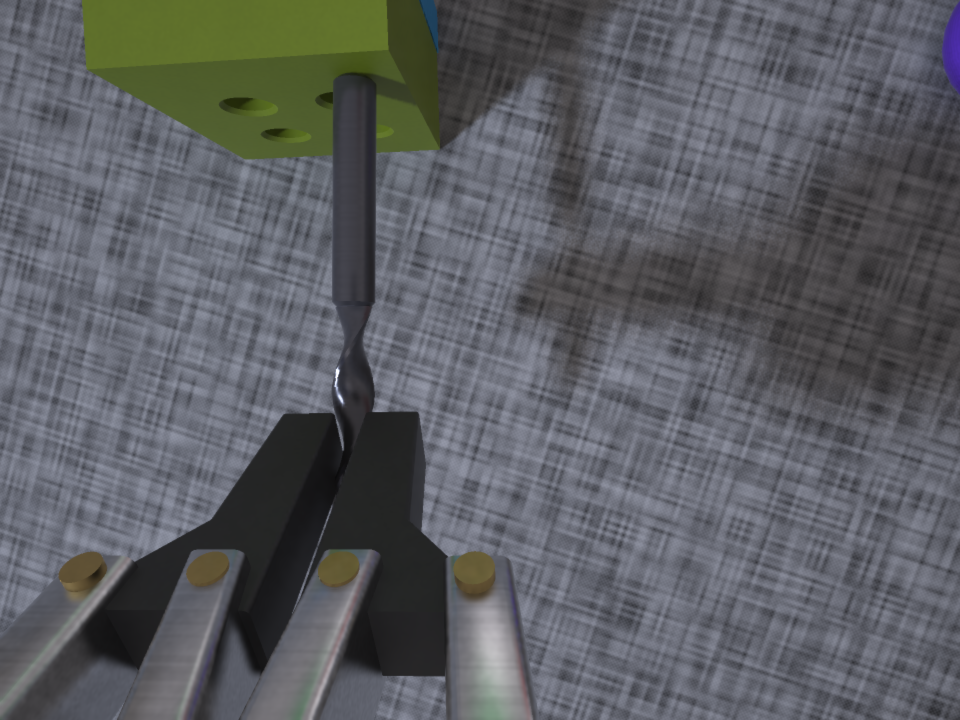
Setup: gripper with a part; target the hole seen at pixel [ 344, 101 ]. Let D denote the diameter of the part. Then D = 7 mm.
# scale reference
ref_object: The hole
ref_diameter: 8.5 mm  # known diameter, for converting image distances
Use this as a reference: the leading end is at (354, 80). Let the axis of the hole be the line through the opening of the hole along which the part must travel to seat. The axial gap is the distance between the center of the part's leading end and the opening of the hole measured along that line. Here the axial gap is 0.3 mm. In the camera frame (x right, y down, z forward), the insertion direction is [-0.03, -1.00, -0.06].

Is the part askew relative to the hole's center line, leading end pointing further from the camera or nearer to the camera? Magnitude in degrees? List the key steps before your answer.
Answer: If it were straight, the part would be seen about 69° from end-on
It's seen about 68° from end-on
Its tail end leans 69 - 68 = 1° nearer to the camera, so its leading end points further from the camera
=> further, 1°
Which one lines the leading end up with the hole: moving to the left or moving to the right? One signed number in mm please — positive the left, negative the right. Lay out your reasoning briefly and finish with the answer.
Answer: Leading end at (354, 80), hole at (344, 101)
Gap along the axis ≈ 0.3 mm
Pushed straight in, it lands at (354, 78)
Its miss has a component of 11.6 px to the right
Scale that way ≈ 6.01 px/mm
Offset = 11.6 / 6.01 = 1.9 mm
=> 1.9
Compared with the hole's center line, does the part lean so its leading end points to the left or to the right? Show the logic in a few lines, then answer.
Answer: Leading end at (354, 80)
50 mm back along its center line: (353, 389)
If it were straight, that would be at (367, 388)
The difference has a component of 14.1 px to the left
At about 6.18 px/mm, that's 14.1 / 6.18 = 2.3 mm
Its tail end leans asin(2.3 / 50) = 3° that way, so its leading end points to the right
=> right
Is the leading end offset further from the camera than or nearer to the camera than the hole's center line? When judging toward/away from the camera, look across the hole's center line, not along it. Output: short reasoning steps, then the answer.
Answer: Leading end at (354, 80), hole at (344, 101)
Gap along the axis ≈ 0.3 mm
Pushed straight in, it lands at (354, 78)
Its miss has a component of 23.9 px nearer to the camera
Scale that way ≈ 2.16 px/mm
Offset = 23.9 / 2.16 = 11.1 mm
=> nearer
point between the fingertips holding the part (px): (355, 441)
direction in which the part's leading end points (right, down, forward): [0.01, -1.00, -0.02]
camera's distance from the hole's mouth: 12.4 cm
